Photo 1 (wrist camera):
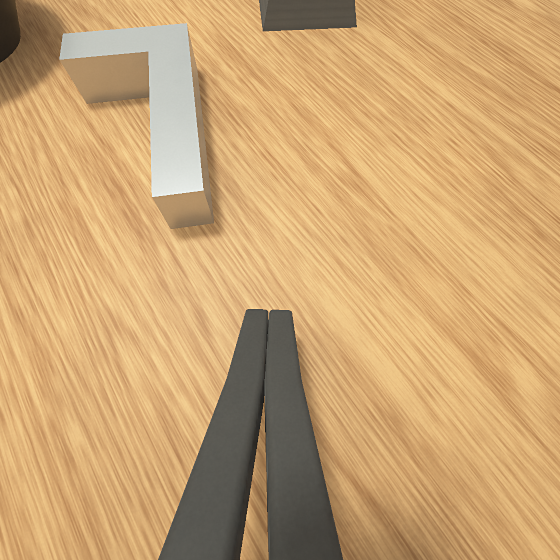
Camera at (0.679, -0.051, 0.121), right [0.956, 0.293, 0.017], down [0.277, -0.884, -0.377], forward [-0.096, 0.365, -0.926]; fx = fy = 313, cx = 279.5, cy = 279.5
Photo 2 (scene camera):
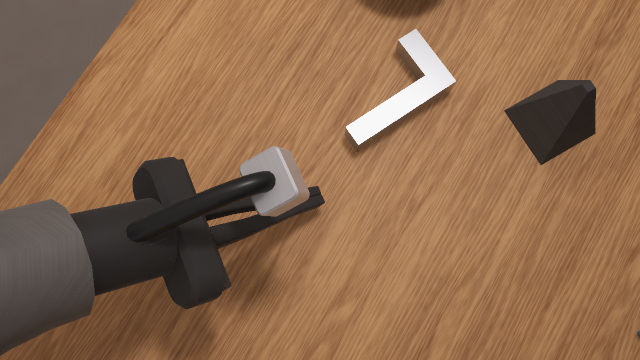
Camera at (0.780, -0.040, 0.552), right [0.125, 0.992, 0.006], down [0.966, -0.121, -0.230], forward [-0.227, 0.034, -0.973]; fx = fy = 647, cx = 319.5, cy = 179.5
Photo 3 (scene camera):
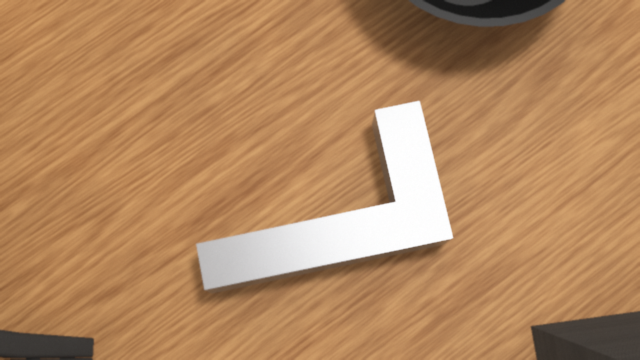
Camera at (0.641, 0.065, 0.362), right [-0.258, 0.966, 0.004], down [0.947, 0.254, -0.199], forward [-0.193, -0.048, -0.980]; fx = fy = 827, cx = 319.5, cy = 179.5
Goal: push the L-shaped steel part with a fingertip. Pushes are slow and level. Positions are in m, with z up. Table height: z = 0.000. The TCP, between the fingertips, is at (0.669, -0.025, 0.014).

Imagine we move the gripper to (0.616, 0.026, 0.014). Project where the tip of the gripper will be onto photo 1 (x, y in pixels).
(184, 174)

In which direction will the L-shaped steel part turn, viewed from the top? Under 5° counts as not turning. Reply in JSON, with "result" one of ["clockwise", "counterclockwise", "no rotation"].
{"result": "no rotation"}

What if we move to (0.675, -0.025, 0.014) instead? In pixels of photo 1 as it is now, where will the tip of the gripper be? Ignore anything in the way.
(283, 328)
